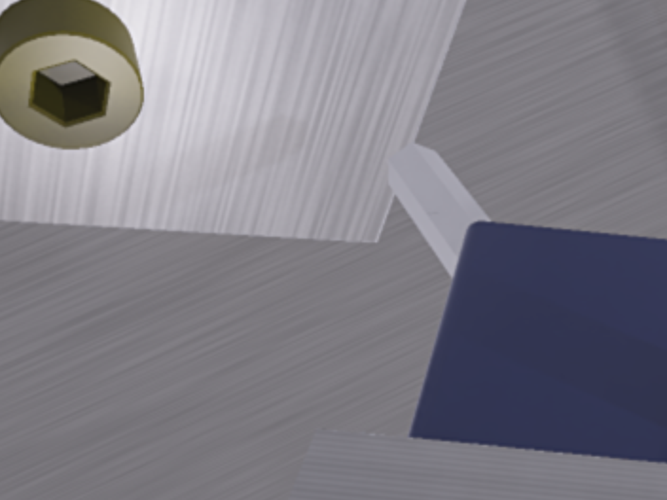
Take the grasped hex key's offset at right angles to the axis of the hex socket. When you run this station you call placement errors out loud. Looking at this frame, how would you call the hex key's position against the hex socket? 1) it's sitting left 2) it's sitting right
2
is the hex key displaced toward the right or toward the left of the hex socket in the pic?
toward the right
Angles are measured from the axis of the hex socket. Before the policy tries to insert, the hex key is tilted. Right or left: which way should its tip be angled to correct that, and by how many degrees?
Right, 3 degrees
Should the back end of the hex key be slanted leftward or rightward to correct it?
It should be slanted leftward.
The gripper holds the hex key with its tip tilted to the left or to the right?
The tip is tilted to the left.
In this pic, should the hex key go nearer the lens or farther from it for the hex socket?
Nearer
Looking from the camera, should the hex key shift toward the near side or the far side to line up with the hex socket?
Near side
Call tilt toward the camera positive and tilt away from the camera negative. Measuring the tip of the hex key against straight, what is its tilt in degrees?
-7°
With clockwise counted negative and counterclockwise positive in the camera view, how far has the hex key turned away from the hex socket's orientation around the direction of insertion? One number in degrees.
+17°
